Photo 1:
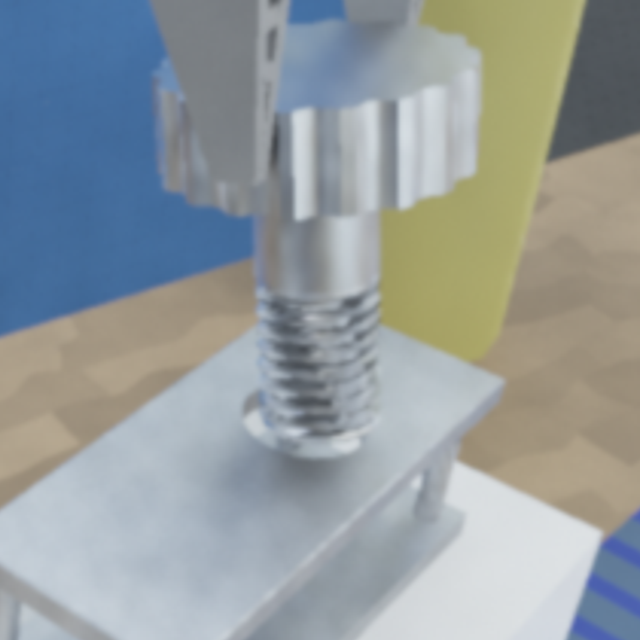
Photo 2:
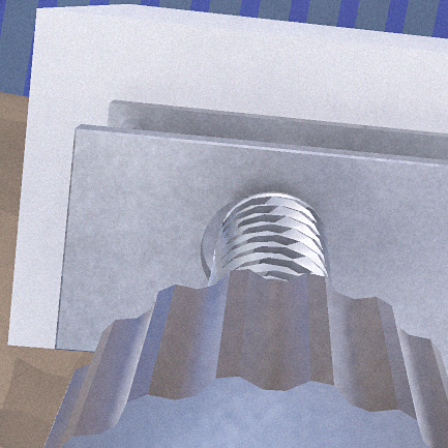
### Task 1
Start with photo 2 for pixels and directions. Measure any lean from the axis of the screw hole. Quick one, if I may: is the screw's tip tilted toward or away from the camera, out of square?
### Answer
Toward
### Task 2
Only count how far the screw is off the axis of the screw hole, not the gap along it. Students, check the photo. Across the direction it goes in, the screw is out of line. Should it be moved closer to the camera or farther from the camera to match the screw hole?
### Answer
Farther
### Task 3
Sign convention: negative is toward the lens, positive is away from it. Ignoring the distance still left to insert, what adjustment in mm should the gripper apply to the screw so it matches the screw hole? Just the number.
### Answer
3.5
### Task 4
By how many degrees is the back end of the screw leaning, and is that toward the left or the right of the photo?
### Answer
4°, toward the left.
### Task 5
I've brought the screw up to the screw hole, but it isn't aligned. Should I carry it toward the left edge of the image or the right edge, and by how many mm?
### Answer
The left edge, 2.9 mm
